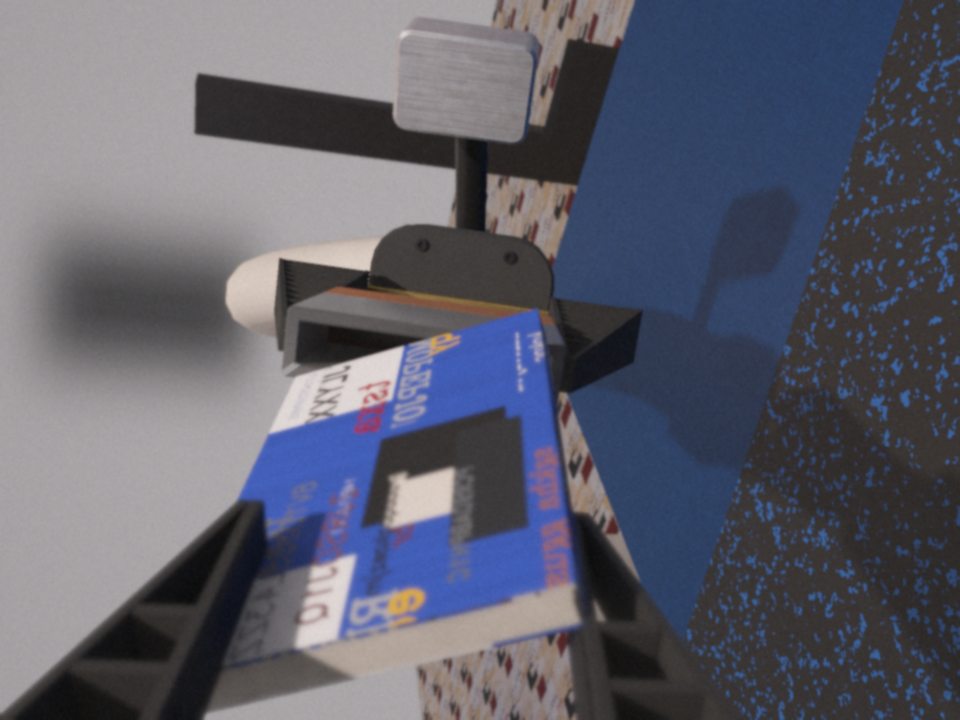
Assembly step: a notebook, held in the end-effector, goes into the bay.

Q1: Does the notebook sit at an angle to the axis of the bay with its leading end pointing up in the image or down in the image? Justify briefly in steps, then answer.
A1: Leading end at (419, 357)
50 mm back along its center line: (397, 478)
If it were straight, that would be at (389, 406)
The difference has a component of 75.1 px down in the image
At about 5.67 px/mm, that's 75.1 / 5.67 = 13.2 mm
Its back end leans asin(13.2 / 50) = 15° that way, so its leading end points up in the image
=> Up
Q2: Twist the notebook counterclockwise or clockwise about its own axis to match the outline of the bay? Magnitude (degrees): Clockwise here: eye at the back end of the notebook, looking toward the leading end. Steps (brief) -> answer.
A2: Across its leading end, its midline runs from (302, 390) to (542, 322)
Matched to the bay, that would run from (292, 341) to (545, 373)
So it's rolled about 25° counterclockwise
=> 25° clockwise
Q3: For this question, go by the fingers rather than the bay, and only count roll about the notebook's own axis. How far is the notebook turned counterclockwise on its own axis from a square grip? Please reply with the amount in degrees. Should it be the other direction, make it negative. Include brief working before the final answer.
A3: Across its leading end, its midline runs from (302, 390) to (542, 322)
Square in the fingers, that would run from (292, 352) to (546, 362)
So it's rolled about 19° counterclockwise
=> 19
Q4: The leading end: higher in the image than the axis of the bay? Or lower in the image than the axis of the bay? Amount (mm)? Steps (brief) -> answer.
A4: Leading end at (419, 357), bay at (422, 360)
Gap along the axis ≈ 10.9 mm
Pushed straight in, it lands at (424, 349)
Its miss has a component of 10.7 px up in the image
Scale that way ≈ 4.1 px/mm
Offset = 10.7 / 4.1 = 2.6 mm
=> 2.6 mm higher
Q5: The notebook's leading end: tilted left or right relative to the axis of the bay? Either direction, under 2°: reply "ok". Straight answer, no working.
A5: ok
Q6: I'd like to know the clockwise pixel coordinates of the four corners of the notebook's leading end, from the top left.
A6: (296, 376), (537, 307), (546, 337), (308, 404)
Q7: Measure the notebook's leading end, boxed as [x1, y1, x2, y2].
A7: [296, 307, 546, 404]
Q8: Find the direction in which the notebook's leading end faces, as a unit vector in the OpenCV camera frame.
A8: [0.01, -0.42, 0.91]
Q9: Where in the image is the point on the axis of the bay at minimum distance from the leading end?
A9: (418, 368)
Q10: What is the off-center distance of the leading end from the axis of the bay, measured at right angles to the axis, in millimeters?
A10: 2.6
